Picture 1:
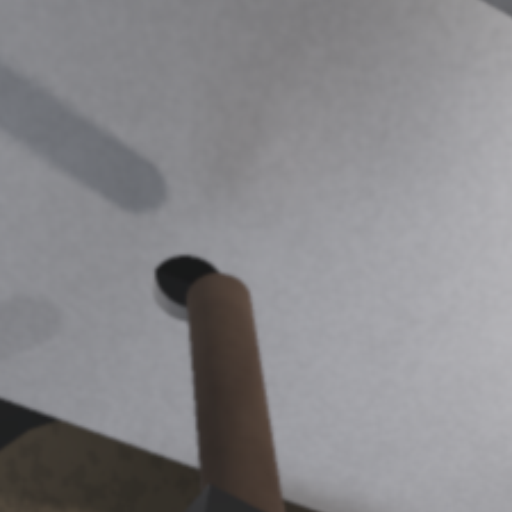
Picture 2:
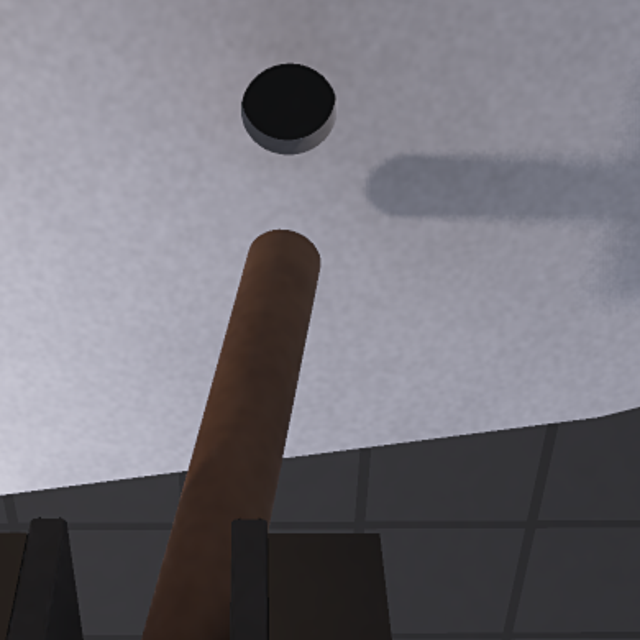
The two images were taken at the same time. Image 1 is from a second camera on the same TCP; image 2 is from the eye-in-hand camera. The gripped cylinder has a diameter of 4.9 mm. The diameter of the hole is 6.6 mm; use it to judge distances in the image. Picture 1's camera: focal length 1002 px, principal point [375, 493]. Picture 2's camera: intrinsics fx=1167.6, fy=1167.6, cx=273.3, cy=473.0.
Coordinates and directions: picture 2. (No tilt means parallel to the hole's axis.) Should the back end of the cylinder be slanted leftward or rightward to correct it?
It should be slanted rightward.
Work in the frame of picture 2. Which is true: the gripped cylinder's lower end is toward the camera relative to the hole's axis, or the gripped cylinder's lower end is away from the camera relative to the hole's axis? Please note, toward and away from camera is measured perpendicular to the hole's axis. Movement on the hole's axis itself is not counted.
away
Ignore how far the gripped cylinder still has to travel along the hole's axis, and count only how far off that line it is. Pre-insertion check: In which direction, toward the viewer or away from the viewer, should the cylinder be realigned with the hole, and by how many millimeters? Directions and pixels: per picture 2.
Toward the viewer, 6 mm
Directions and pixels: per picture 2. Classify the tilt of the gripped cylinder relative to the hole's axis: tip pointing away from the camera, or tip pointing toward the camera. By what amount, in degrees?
toward, 3°
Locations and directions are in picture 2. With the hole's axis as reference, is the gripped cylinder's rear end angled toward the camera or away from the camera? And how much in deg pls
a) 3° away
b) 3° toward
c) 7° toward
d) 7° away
a
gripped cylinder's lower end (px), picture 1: [218, 298]
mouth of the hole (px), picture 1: [189, 289]
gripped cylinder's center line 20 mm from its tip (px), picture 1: [239, 477]
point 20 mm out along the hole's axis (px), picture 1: [154, 435]
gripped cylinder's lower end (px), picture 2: [284, 257]
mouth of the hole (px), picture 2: [289, 110]
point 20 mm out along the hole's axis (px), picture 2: [297, 268]
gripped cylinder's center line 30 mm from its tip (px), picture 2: [199, 617]
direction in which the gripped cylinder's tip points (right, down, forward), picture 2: [0.14, -0.71, 0.69]
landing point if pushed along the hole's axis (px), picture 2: [282, 190]
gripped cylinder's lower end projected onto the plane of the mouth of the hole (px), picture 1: [229, 240]
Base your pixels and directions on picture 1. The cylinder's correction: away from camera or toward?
Away from the camera.
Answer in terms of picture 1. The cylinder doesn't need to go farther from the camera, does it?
Yes, it does.
